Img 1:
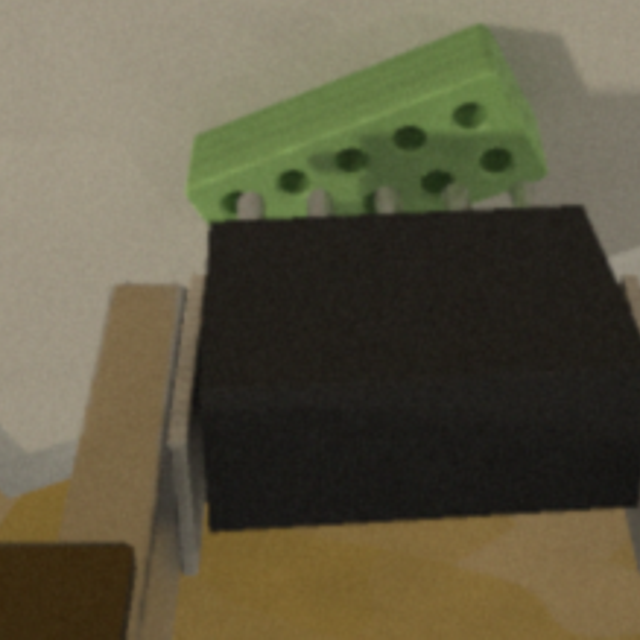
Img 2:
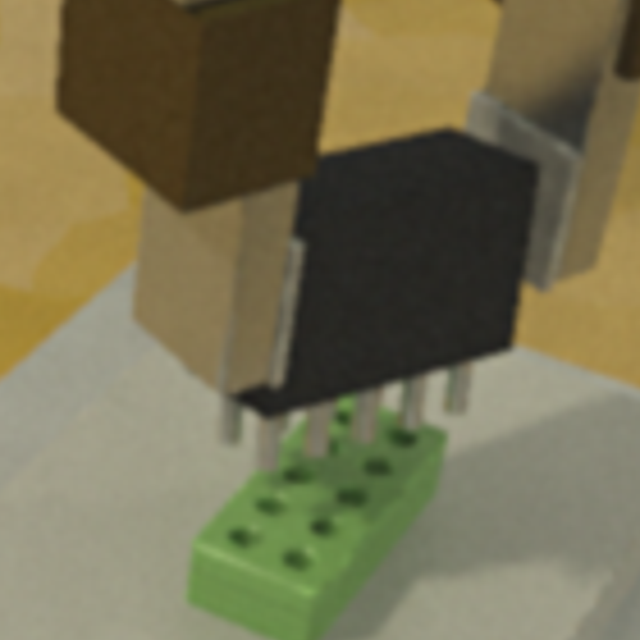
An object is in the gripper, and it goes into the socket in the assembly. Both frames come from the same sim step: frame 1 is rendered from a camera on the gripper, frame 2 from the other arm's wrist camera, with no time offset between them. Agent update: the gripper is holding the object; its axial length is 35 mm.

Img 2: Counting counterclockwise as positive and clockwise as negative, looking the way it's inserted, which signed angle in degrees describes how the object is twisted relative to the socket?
-26°
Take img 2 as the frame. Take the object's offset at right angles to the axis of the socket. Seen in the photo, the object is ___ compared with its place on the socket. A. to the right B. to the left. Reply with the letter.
A
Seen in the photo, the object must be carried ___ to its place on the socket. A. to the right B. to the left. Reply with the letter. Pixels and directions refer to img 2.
B
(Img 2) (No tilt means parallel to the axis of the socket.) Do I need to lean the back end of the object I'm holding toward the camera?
Yes.
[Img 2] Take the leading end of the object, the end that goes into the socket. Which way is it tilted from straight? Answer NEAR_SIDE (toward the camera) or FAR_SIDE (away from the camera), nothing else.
NEAR_SIDE
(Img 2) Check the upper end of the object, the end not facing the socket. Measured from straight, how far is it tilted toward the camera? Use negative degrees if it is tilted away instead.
-9°
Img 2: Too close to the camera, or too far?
Too far.
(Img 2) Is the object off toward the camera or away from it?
away
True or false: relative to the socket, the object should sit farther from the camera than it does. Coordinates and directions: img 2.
False
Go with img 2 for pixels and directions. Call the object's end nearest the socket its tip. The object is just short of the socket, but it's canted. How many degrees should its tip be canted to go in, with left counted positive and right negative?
+4°
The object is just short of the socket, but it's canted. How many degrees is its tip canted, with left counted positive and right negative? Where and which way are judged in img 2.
-4°
